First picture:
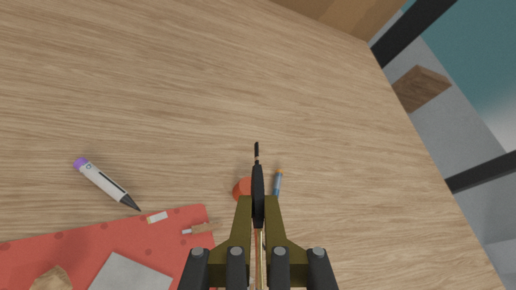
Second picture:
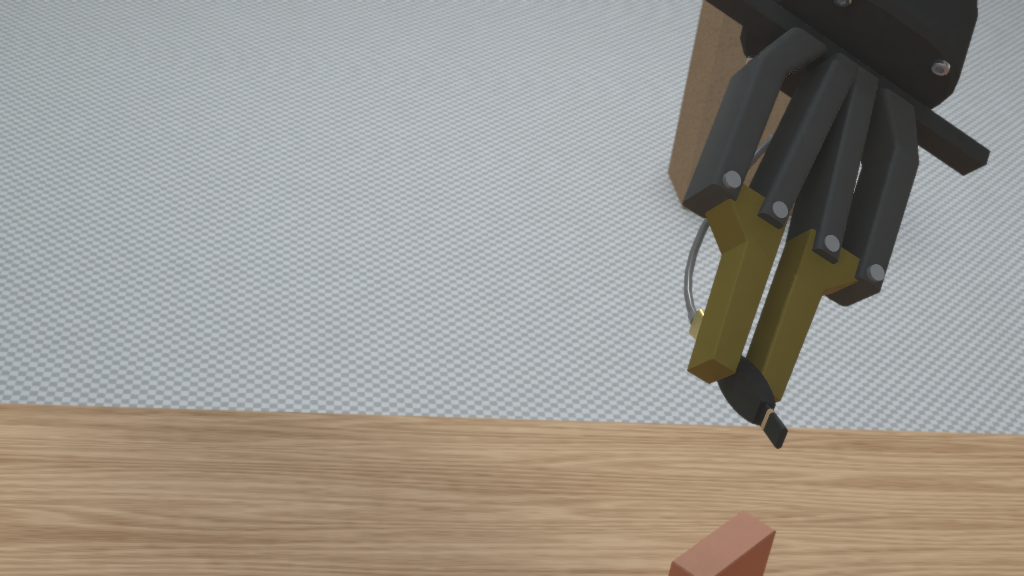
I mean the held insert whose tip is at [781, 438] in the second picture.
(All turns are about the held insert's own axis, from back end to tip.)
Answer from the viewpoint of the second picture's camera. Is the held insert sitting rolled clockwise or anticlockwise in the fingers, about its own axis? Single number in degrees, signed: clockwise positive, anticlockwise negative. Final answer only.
-15
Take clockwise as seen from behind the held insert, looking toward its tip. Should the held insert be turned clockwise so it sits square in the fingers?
no
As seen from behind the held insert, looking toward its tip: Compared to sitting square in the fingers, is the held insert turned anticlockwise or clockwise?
clockwise
